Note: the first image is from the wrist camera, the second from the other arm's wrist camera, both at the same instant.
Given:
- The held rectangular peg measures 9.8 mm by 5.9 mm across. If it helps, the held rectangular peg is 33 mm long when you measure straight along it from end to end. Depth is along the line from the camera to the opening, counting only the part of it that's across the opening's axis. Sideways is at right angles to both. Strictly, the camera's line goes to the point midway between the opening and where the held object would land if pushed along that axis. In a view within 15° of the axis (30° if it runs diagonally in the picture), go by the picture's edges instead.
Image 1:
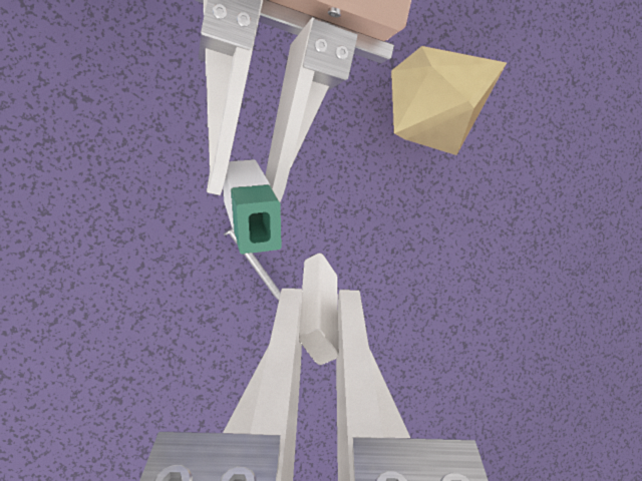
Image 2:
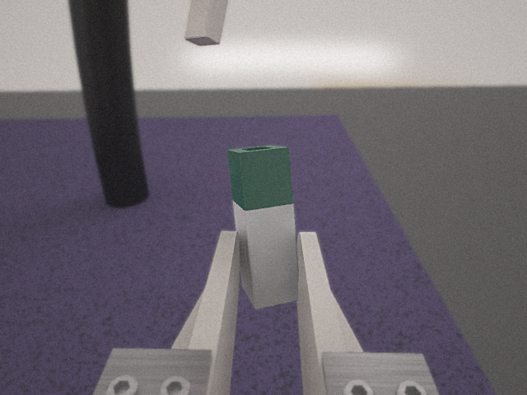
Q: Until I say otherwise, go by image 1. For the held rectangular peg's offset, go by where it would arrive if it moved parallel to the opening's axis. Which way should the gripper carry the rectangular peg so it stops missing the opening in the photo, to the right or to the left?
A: It should carry it to the left.

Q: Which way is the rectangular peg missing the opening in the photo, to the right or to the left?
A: It's missing it to the right.

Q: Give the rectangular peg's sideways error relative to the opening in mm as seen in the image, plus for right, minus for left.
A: +11.0 mm

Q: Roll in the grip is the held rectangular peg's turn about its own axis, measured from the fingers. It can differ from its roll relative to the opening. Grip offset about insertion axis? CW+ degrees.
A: -32°

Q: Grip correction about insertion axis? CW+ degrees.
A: +32°

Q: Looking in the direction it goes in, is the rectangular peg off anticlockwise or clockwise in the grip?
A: anticlockwise

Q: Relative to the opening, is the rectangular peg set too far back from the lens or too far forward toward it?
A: Too far back from the lens, 5.1 mm.

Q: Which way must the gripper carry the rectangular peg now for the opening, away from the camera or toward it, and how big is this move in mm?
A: Toward the camera, 5.1 mm.

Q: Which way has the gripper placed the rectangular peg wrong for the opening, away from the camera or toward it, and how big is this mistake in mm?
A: Away from the camera, 5.1 mm.

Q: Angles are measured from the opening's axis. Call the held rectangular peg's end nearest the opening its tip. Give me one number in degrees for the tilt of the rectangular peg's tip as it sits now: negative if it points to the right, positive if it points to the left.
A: -17°

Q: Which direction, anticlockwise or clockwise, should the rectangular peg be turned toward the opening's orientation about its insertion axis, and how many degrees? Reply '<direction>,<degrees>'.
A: clockwise,32

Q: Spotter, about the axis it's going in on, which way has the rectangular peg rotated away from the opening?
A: Counterclockwise

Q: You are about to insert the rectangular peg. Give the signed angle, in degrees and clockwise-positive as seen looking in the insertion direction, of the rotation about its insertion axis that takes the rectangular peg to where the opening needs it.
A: +32°
